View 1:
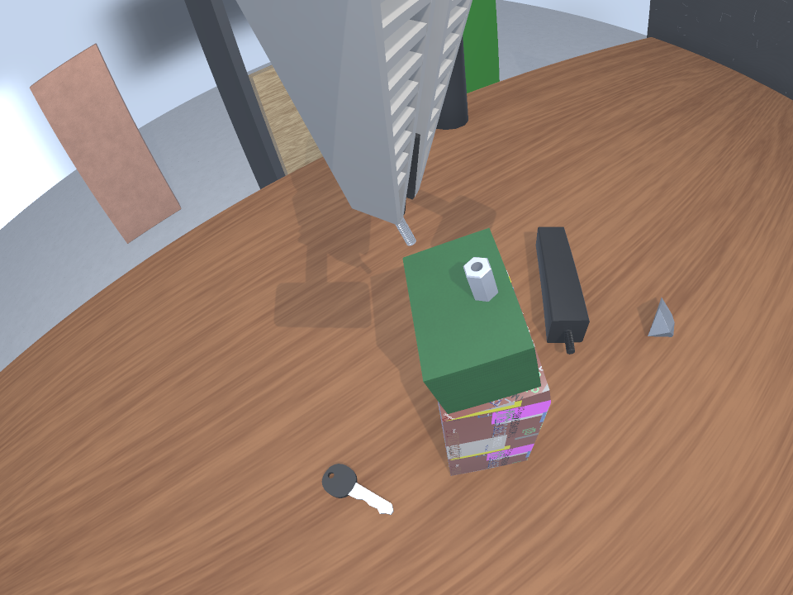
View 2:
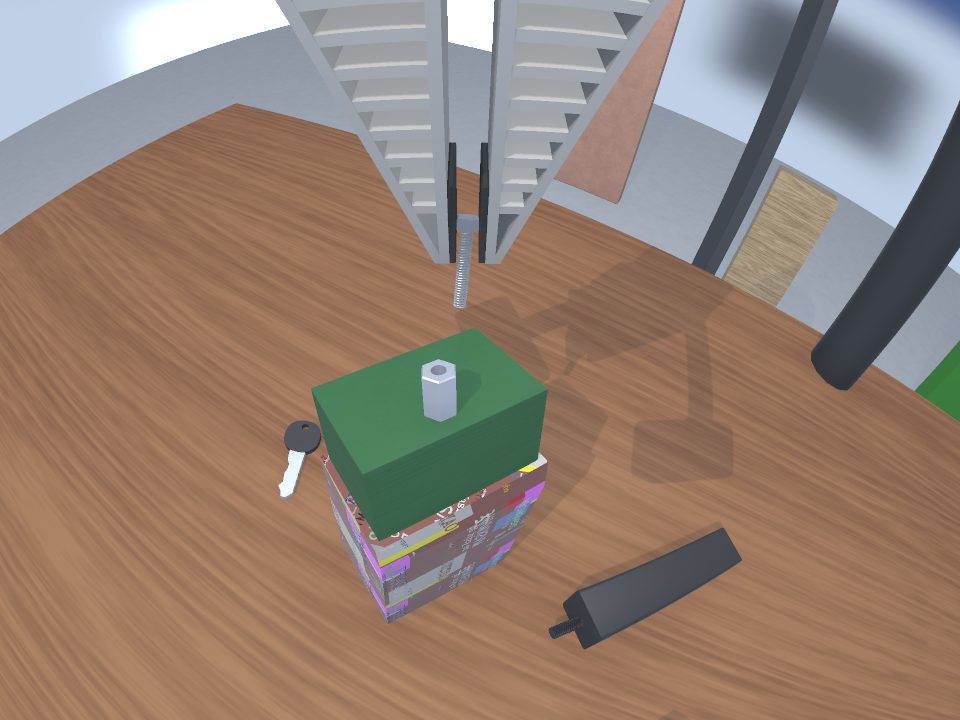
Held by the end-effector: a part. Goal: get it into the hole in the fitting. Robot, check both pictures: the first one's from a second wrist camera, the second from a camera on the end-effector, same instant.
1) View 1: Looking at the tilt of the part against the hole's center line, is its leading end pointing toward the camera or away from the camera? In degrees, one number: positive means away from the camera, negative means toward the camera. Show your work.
If it were straight, the part would be seen about 48° from end-on
It's seen about 58° from end-on
Its rear end leans 58 - 48 = 10° away from the camera, so its leading end points toward the camera
Answer: -10
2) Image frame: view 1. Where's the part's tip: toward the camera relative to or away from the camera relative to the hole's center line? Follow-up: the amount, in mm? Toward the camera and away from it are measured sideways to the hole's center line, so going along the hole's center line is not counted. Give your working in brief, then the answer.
View 1: leading end at [411, 242], hole at [476, 266]
View 2: leading end at [459, 305], hole at [438, 370]
Let g be the gap along the axis, d the offset away from view 1's camera, and s the offset to the right in view 1
s ≈ -17.9 mm
In view 1 it looks 16.4 mm out along the axis: 0.67 g + 0.74 d + 0.07 s = 16.4
In view 2 it looks 7.0 mm across the axis (right is positive): 0.82 d + 0.57 s = 7.0
Solving: g = 3.2 mm, d = 21.0 mm
Answer: Away, 21.0 mm
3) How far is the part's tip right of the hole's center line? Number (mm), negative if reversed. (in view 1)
-17.9
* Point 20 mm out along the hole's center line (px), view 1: [462, 225]
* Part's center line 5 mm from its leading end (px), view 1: [405, 232]
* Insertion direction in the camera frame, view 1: [0.36, 0.56, 0.74]
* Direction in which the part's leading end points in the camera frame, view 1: [0.44, 0.65, 0.62]
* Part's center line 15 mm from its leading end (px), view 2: [464, 258]
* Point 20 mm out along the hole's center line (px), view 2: [436, 304]
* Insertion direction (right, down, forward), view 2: [-0.02, 0.78, 0.62]
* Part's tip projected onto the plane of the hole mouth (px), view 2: [459, 314]
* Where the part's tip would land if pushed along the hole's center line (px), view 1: [414, 247]
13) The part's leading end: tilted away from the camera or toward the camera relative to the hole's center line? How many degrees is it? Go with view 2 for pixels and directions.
Toward, 8°
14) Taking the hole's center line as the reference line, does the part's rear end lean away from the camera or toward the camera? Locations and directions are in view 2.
Away
